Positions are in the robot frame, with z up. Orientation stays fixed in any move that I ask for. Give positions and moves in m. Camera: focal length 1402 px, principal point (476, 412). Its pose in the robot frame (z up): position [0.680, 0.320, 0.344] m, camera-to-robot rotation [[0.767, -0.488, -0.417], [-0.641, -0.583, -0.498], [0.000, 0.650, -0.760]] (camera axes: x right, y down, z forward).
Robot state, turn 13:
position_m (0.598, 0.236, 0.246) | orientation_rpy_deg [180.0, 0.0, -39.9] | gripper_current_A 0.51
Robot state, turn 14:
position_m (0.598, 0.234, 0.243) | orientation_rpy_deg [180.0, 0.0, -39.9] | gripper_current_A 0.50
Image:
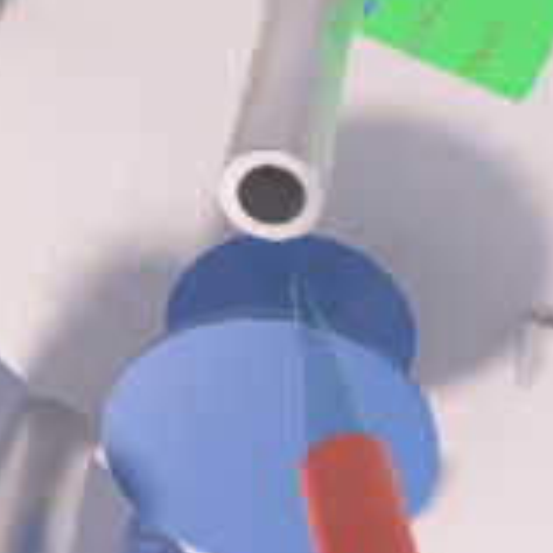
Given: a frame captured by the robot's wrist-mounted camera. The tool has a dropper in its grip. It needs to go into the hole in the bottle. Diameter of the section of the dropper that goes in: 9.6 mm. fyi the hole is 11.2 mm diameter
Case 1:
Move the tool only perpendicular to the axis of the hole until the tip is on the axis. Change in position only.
(0.003, 0.010, 0.000)
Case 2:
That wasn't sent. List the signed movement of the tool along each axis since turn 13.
(0.000, -0.002, -0.003)
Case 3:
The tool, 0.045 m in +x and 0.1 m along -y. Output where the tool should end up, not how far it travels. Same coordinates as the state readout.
(0.643, 0.134, 0.243)
